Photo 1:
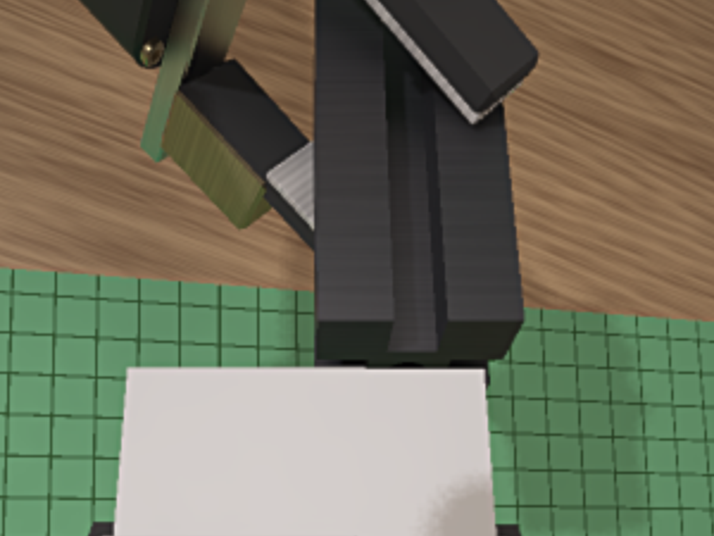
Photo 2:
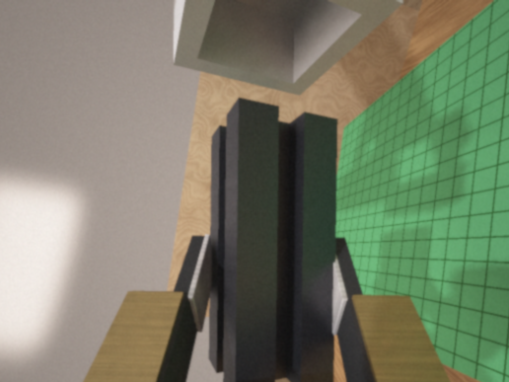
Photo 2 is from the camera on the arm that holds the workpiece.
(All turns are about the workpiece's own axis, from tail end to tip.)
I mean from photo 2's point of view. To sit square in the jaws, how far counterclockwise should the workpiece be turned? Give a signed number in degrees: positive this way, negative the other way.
24
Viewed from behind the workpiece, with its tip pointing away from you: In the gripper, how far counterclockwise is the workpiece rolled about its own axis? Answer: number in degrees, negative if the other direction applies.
-24
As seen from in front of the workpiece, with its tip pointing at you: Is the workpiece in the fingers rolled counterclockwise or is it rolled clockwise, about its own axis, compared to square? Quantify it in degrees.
24 deg counterclockwise
